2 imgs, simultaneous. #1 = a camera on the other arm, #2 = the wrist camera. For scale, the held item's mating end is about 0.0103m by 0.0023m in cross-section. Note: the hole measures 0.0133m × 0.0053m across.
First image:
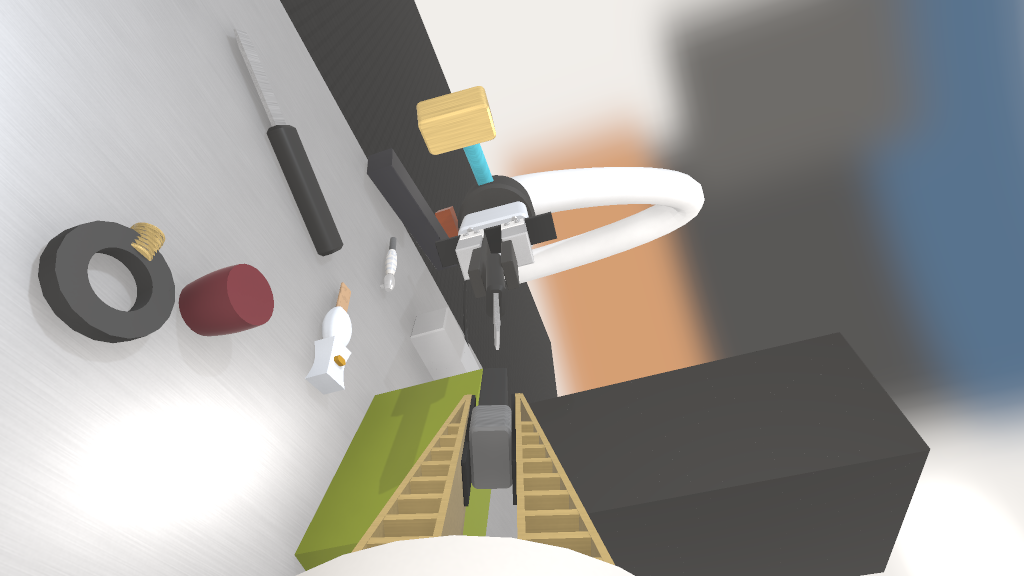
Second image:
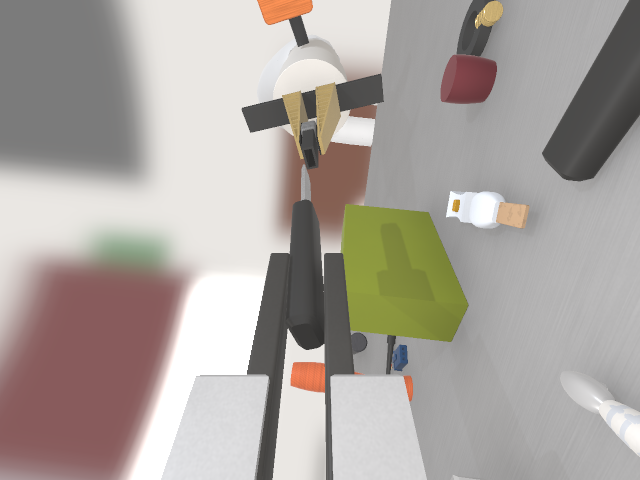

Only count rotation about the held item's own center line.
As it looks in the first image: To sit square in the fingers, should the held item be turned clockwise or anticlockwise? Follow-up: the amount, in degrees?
Anticlockwise, 16.2°

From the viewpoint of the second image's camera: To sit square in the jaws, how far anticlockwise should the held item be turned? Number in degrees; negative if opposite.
-16.2
